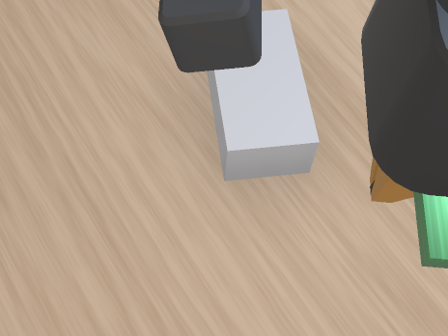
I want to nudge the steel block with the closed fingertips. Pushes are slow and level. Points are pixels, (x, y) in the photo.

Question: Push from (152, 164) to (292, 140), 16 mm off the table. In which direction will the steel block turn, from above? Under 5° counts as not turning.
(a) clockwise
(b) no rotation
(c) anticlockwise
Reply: c
